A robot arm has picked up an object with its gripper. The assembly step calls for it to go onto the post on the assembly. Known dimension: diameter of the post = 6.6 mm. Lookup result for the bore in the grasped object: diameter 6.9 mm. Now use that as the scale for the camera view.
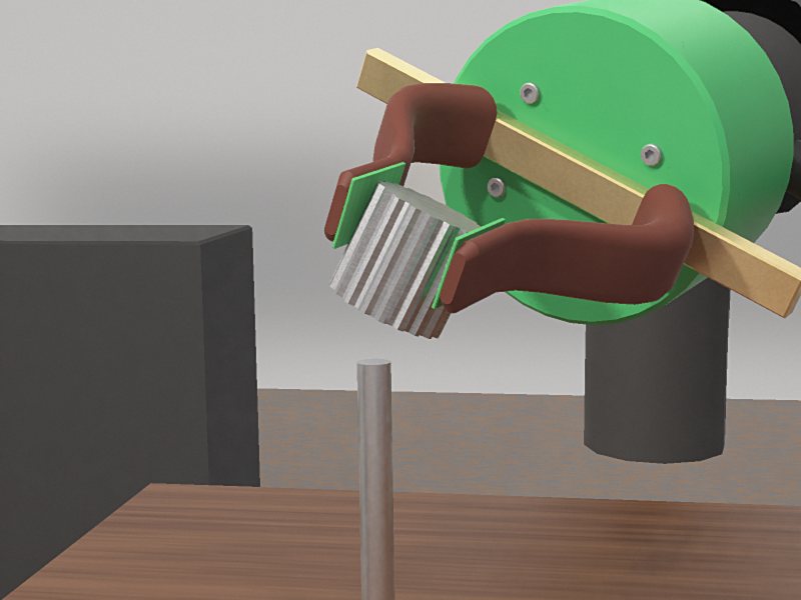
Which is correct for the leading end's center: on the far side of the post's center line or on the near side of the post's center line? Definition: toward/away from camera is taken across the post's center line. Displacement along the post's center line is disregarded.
Far side
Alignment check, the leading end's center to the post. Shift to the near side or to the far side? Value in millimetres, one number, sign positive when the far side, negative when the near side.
-18.8
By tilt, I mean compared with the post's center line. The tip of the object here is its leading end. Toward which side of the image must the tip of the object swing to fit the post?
Right
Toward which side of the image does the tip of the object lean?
Left
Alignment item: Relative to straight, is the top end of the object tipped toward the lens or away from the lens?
The top end is tipped 5° toward the lens.
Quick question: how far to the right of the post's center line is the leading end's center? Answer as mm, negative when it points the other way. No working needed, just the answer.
2.3
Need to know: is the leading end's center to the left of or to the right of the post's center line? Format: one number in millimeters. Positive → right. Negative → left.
2.3
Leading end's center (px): [384, 309]
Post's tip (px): [373, 361]
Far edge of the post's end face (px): [373, 358]
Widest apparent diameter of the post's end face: 34 px
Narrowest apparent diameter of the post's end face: 6 px
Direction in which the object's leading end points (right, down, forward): [-0.43, 0.88, 0.20]
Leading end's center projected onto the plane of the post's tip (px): [385, 344]
